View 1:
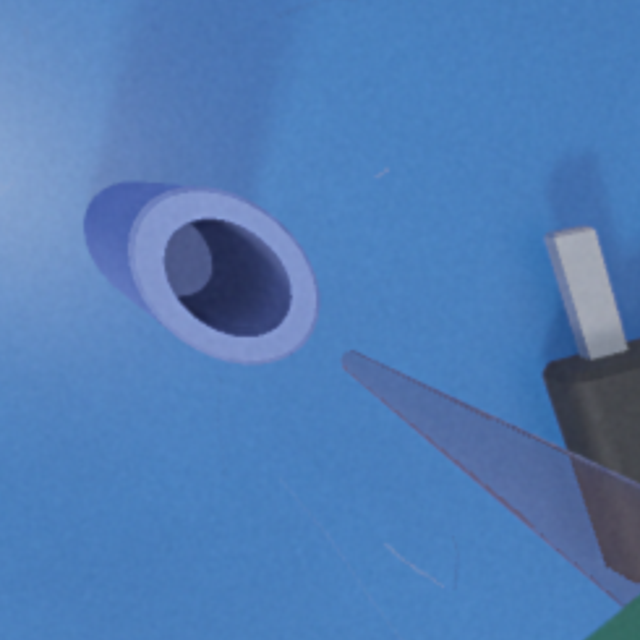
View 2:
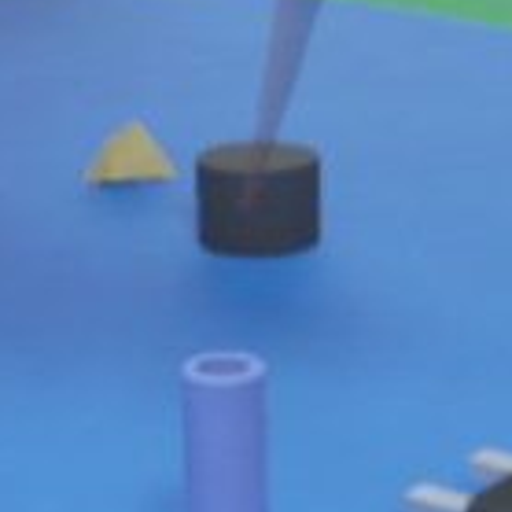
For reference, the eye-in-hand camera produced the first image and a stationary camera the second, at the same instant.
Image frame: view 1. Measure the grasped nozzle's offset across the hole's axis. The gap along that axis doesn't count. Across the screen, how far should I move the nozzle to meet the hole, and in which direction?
2.4 mm to the left
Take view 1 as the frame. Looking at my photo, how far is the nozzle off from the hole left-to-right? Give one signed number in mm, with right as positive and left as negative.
+2.4 mm
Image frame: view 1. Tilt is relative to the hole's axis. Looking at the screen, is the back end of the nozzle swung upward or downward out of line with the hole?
downward
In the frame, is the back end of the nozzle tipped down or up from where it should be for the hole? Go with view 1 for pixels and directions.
down
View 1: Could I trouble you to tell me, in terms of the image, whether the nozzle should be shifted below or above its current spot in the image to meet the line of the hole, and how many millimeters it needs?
Above, 3.9 mm
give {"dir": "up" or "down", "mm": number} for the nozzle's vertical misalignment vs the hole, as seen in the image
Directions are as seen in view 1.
{"dir": "down", "mm": 3.9}
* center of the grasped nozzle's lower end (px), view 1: (353, 362)
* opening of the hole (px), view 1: (230, 279)
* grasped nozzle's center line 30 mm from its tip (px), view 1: (585, 512)
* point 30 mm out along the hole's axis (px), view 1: (303, 310)
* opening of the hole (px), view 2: (223, 366)
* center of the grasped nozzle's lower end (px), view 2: (245, 208)
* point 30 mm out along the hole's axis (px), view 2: (219, 197)
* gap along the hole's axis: 28.3 mm
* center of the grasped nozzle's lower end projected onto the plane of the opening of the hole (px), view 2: (249, 367)
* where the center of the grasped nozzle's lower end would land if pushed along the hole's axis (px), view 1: (276, 324)
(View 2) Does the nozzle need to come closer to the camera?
No.
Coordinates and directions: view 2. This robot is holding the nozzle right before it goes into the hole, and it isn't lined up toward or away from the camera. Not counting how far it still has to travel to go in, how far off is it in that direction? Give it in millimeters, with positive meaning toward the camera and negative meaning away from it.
+1.2 mm
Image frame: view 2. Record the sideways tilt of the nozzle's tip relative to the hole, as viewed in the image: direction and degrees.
Left, 15°
